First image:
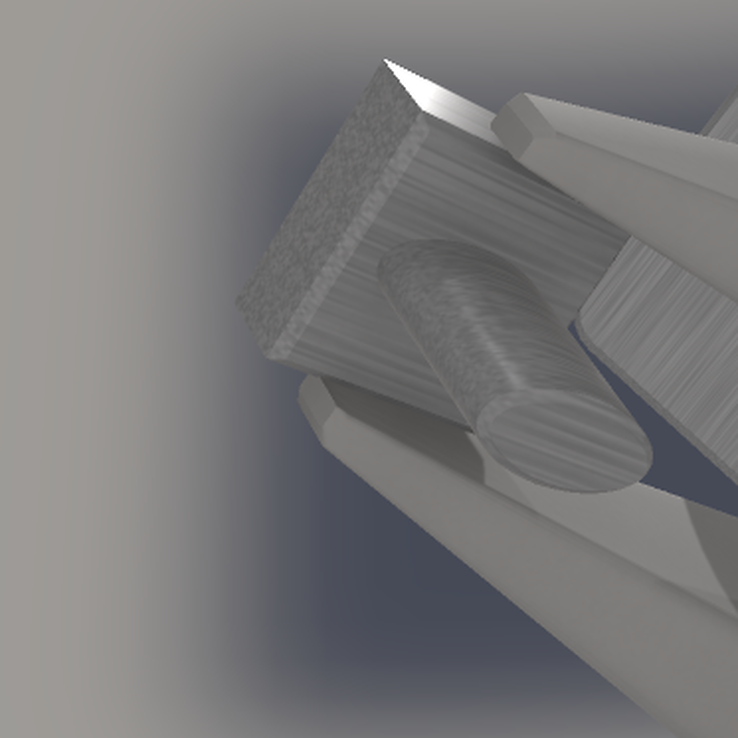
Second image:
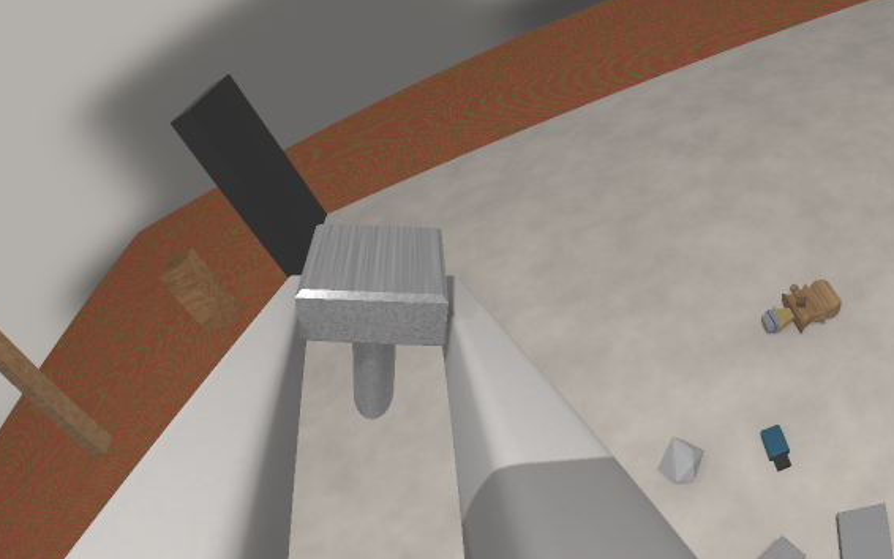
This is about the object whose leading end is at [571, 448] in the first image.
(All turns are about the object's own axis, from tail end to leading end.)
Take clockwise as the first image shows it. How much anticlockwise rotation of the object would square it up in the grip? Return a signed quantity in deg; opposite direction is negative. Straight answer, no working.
-4
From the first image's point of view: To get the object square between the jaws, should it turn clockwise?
yes
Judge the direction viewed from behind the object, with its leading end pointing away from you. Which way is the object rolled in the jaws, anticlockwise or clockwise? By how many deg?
clockwise, 4°
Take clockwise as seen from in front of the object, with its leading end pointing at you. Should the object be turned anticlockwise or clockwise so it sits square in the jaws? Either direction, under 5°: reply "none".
none
